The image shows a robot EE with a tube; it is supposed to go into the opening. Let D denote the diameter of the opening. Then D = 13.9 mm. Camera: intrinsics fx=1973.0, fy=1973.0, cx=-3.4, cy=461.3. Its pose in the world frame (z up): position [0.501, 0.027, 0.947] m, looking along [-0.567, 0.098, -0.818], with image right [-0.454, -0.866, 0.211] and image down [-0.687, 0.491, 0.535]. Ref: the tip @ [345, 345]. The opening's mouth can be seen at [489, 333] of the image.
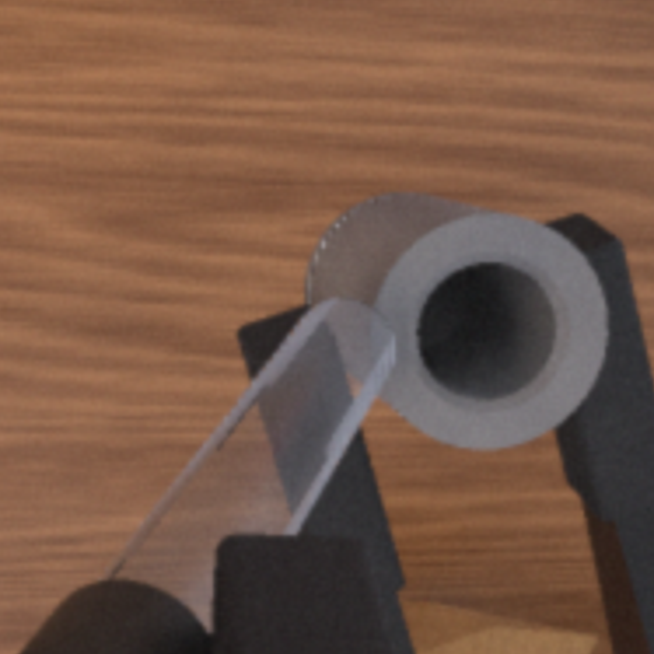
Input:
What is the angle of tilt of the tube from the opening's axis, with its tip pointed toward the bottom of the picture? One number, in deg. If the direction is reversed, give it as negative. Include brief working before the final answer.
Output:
Tip at [345, 345]
50 mm back along its center line: [221, 529]
If it were straight, that would be at [458, 429]
The difference has a component of 109.3 px toward the bottom of the picture
At about 13.11 px/mm, that's 109.3 / 13.11 = 8.3 mm
Its back end leans asin(8.3 / 50) = 10° that way, so its tip points toward the top of the picture
Answer: -10

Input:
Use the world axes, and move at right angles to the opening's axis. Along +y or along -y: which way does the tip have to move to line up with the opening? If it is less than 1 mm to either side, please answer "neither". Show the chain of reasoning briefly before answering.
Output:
Move right ≈ 14.4 mm, along [-0.45, -0.87, 0.22]
Move toward the bottom of the picture ≈ -1.1 mm, along [-0.78, 0.50, 0.38]
y: 14.4 × -0.87 + -1.1 × 0.5 = -13.1 mm
Answer: -y

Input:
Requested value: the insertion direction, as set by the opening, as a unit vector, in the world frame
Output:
[-0.44, 0.00, -0.90]

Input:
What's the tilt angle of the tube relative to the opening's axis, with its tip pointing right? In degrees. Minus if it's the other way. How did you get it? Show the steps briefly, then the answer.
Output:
Tip at [345, 345]
50 mm back along its center line: [221, 529]
If it were straight, that would be at [458, 429]
The difference has a component of 225.1 px left
At about 13.37 px/mm, that's 225.1 / 13.37 = 16.8 mm
Its back end leans asin(16.8 / 50) = 20° that way, so its tip points right
Answer: 20

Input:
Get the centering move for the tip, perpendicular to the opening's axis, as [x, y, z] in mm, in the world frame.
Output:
[-5.7, -13.0, 2.8]

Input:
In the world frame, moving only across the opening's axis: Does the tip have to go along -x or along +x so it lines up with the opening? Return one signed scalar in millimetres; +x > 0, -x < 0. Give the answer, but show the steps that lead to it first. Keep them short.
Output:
Move right ≈ 14.4 mm, along [-0.45, -0.87, 0.22]
Move toward the bottom of the picture ≈ -1.1 mm, along [-0.78, 0.50, 0.38]
x: 14.4 × -0.45 + -1.1 × -0.78 = -5.6 mm
Answer: -5.6

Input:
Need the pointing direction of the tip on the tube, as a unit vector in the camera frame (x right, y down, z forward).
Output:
[0.34, -0.33, 0.88]

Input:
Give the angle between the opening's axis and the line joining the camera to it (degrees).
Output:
15

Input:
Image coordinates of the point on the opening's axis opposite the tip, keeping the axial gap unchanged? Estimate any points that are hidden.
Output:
[493, 335]

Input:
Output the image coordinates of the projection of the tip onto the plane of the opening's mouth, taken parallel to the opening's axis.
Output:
[342, 343]

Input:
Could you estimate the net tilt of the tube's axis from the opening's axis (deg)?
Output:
22
